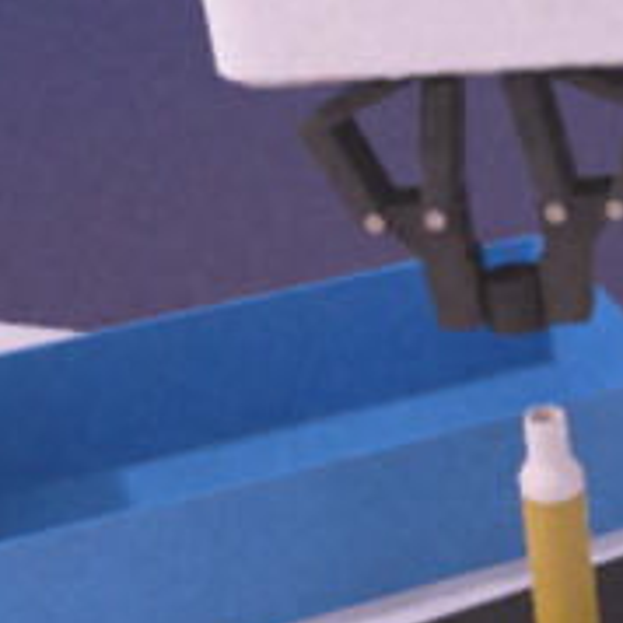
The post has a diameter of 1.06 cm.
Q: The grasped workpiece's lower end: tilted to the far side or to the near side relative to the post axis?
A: near side

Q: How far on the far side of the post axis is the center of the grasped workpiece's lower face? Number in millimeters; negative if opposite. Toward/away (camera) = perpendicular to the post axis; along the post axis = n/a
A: 1.3

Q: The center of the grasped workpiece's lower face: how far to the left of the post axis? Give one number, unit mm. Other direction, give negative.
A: 3.5

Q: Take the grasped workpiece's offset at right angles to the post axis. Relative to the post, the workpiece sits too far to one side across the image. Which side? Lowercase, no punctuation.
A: left
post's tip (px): (544, 415)
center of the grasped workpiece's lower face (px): (520, 323)
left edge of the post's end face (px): (524, 417)
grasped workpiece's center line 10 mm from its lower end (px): (515, 287)
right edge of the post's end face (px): (564, 413)
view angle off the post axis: 60.9°
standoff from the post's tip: 26.9 mm
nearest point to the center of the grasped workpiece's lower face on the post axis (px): (534, 325)
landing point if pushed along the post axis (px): (531, 414)
